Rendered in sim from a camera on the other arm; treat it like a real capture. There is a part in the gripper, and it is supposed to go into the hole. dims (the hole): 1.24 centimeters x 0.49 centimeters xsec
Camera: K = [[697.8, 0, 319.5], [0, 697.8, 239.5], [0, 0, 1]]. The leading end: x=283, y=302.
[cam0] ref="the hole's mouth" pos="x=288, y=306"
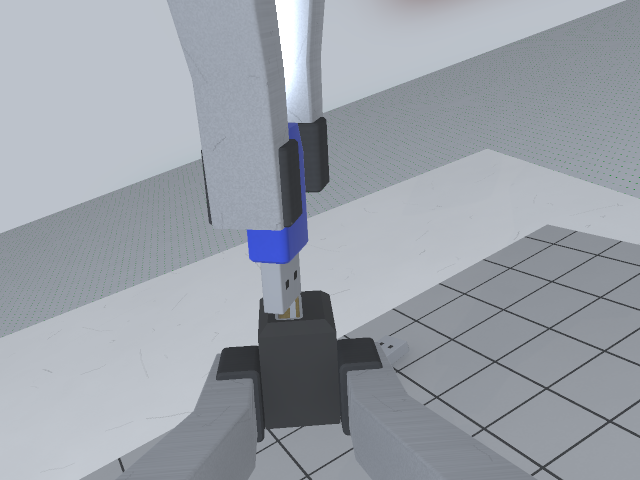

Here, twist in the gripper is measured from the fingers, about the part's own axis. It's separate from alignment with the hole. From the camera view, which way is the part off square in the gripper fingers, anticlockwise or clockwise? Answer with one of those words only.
clockwise

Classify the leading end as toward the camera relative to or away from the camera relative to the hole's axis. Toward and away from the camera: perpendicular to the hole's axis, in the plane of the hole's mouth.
Toward

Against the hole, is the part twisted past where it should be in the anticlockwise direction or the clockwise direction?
clockwise

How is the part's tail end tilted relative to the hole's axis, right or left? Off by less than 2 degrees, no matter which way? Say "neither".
neither

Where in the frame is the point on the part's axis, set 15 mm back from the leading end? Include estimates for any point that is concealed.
x=278, y=238

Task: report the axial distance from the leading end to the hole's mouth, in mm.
3 mm

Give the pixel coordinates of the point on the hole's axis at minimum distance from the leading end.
x=287, y=294

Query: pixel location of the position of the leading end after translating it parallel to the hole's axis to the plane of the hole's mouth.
x=284, y=314
